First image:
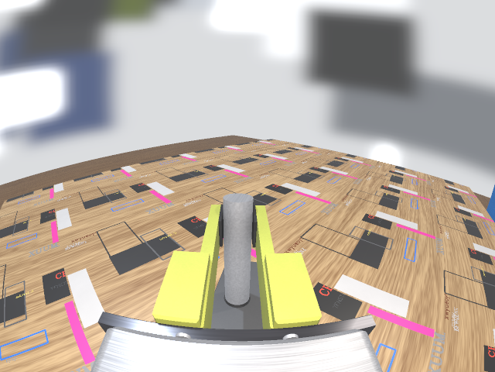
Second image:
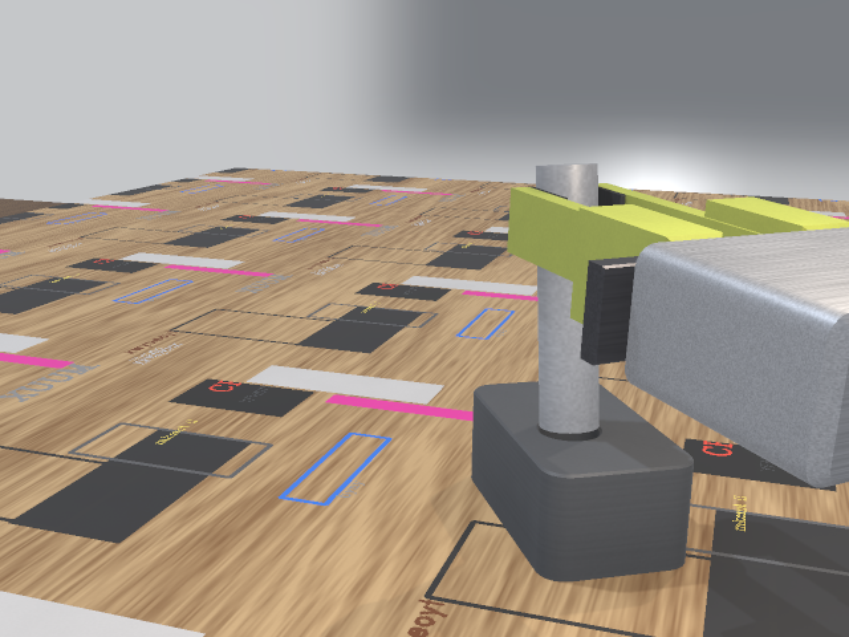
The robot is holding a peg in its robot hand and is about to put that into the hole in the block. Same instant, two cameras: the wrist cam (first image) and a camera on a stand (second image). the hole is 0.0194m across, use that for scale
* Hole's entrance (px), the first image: [237, 297]
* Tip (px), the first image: [237, 296]
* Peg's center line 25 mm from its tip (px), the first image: [237, 272]
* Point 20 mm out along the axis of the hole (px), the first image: [237, 280]
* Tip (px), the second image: [569, 425]
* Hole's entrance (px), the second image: [569, 428]
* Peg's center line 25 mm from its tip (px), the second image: [568, 348]
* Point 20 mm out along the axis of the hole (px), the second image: [572, 369]
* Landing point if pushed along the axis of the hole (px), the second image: [569, 428]
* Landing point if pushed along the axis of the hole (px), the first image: [237, 297]

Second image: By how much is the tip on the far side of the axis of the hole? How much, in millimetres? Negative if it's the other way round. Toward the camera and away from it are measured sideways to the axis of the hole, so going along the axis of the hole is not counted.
0

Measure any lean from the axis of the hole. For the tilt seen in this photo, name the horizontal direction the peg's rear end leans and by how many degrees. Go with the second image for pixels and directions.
Left, 4°

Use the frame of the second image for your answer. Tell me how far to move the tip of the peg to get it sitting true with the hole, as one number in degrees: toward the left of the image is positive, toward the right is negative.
4°

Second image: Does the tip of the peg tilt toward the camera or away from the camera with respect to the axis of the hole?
Toward

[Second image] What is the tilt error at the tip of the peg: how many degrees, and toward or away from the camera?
5° toward the camera
